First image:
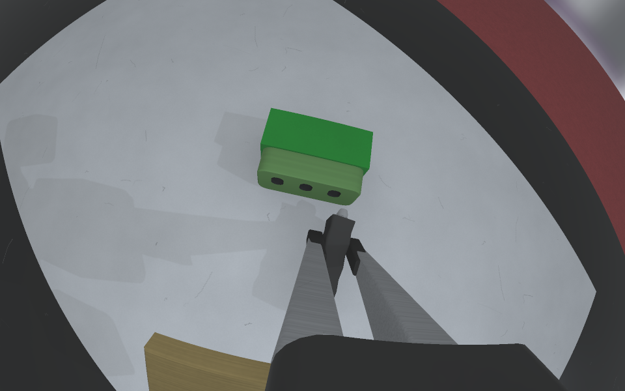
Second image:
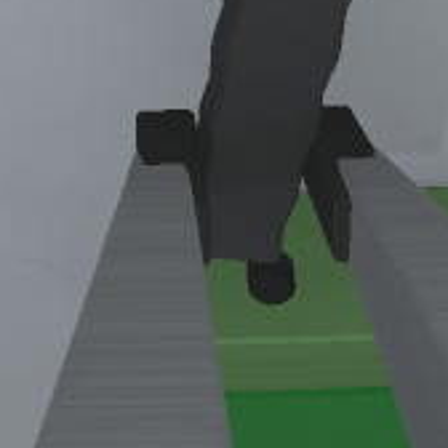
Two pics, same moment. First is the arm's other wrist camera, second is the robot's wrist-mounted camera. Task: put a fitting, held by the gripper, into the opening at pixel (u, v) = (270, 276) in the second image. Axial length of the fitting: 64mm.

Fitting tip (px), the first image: (343, 210)
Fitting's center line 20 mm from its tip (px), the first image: (333, 244)
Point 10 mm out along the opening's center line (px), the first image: (331, 210)
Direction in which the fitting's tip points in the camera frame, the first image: [0.29, -0.90, 0.33]
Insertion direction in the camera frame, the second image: [0.02, 0.78, 0.63]
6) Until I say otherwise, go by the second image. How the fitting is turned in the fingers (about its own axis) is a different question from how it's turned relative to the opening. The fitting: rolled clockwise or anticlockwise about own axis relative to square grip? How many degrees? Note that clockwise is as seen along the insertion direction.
4° clockwise
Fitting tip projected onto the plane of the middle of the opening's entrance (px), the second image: (224, 270)
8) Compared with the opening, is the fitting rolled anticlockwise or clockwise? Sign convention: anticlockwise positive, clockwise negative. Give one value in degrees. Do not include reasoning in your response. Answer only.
-2
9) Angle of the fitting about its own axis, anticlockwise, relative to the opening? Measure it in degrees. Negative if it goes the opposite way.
-2
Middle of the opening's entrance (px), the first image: (333, 193)
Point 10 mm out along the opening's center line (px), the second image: (275, 235)
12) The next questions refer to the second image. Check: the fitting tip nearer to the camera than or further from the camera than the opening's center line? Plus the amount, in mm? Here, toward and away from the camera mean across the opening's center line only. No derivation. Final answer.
0.2 mm further
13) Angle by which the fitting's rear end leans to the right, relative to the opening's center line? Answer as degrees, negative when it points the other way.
6
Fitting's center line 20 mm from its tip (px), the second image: (248, 147)
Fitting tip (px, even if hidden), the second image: (226, 238)
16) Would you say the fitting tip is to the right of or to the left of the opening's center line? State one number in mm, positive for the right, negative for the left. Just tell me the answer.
-7.0
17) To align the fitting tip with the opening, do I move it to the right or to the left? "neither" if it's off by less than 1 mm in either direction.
Right
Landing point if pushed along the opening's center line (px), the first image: (345, 197)
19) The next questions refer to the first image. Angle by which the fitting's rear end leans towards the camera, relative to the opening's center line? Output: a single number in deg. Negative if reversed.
2
